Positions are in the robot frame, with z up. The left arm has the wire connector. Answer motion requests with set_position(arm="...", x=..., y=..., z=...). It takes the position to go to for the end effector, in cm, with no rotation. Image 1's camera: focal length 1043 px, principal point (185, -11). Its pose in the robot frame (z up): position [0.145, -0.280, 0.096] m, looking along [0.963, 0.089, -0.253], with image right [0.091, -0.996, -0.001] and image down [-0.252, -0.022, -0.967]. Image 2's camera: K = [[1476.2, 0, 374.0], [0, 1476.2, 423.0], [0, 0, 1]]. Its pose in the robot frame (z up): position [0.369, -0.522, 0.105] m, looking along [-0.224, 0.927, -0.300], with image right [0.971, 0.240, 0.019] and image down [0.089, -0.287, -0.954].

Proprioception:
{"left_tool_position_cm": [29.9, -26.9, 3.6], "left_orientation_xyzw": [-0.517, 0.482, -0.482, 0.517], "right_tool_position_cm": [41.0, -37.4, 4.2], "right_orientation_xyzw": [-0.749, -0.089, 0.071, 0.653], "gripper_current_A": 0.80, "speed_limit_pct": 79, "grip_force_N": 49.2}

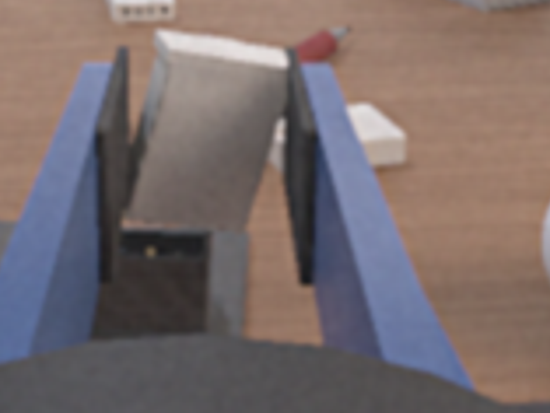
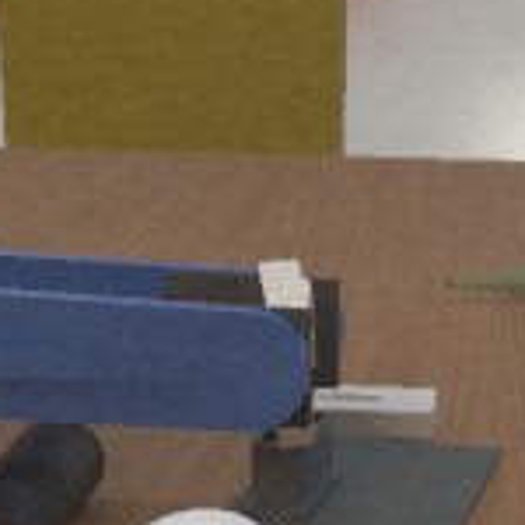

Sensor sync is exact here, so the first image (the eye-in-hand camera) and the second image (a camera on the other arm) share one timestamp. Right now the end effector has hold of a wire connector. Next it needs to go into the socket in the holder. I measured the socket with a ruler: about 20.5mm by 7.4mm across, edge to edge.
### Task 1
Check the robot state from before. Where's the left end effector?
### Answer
[29.9, -26.9, 3.6]
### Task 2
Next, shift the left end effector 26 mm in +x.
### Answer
set_position(arm="left", x=32.5, y=-26.9, z=3.6)
